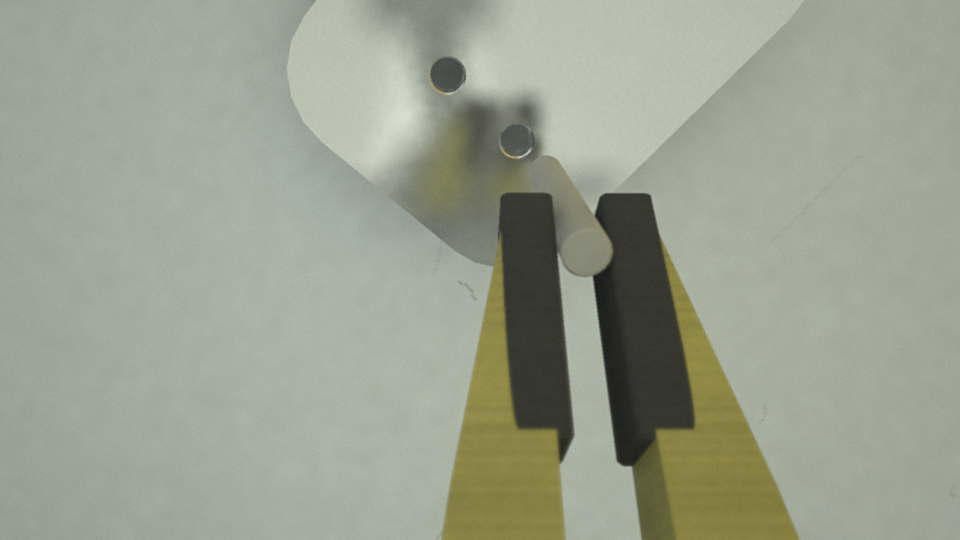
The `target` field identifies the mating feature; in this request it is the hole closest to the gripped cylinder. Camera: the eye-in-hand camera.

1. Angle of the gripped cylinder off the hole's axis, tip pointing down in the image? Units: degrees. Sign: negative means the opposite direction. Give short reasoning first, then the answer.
Tip at [545, 171]
30 mm back along its center line: [568, 218]
If it were straight, that would be at [582, 225]
The difference has a component of 8.0 px up in the image
At about 6.61 px/mm, that's 8.0 / 6.61 = 1.2 mm
Its back end leans asin(1.2 / 30) = 2° that way, so its tip points down in the image
Final answer: 2
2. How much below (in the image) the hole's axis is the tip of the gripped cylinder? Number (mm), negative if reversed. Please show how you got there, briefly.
Tip at [545, 171], hole at [516, 140]
Gap along the axis ≈ 9.7 mm
Pushed straight in, it lands at [537, 159]
Its miss has a component of 18.6 px down in the image
Scale that way ≈ 4.88 px/mm
Offset = 18.6 / 4.88 = 3.8 mm
Final answer: 3.8
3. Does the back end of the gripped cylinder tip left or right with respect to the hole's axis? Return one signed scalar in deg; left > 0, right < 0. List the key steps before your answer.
Tip at [545, 171]
30 mm back along its center line: [568, 218]
If it were straight, that would be at [582, 225]
The difference has a component of 14.2 px left
At about 6.9 px/mm, that's 14.2 / 6.9 = 2.1 mm
Its back end leans asin(2.1 / 30) = 4° that way, so its tip points right
Final answer: 4
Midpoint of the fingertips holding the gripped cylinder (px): [570, 217]
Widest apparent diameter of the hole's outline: 33 px
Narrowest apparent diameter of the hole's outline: 31 px
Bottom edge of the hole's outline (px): [516, 156]
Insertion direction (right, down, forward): [-0.08, -0.40, 0.91]
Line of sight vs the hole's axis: 14°
